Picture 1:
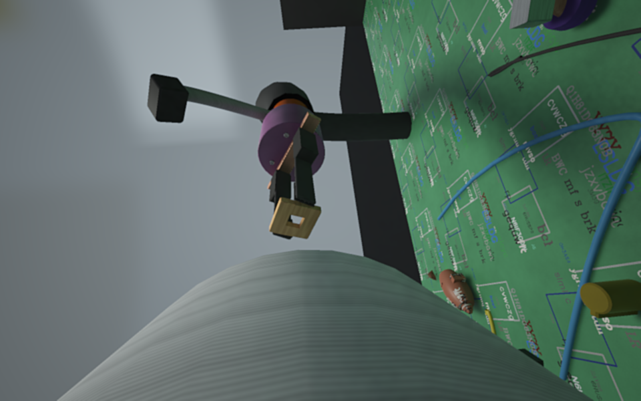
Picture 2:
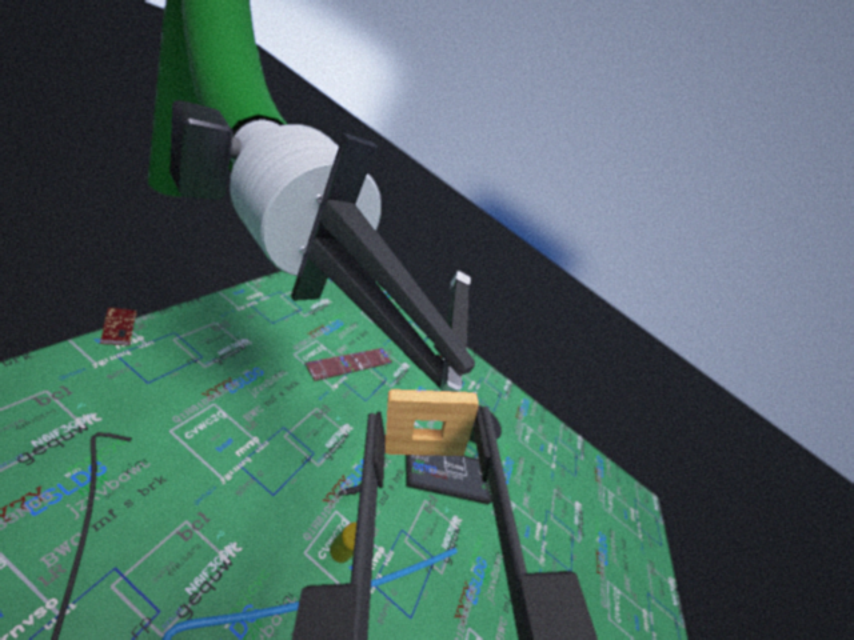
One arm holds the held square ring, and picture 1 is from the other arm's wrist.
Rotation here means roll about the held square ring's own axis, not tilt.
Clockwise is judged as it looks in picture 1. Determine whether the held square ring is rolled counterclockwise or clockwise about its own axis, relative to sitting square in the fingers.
Counterclockwise
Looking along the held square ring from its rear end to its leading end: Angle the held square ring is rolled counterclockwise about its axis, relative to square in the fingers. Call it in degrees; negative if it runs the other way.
-8
